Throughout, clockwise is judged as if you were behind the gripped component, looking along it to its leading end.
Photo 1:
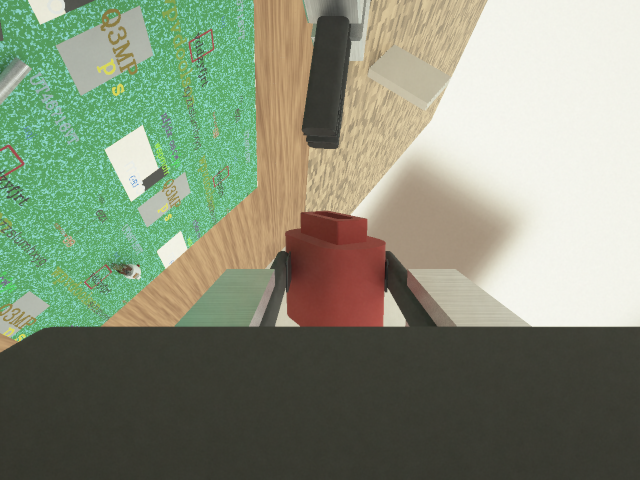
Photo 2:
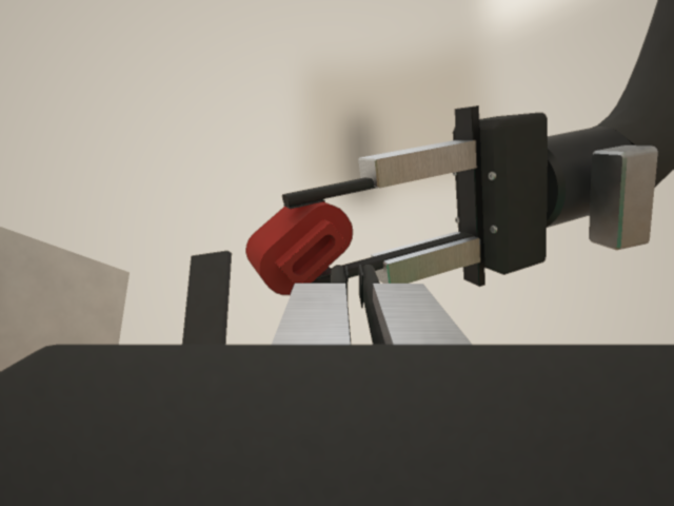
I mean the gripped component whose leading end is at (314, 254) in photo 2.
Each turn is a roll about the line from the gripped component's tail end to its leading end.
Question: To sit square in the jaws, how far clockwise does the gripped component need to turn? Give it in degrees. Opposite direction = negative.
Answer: -29

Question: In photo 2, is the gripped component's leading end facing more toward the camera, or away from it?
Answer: Toward

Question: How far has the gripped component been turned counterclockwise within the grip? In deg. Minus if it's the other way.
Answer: -29
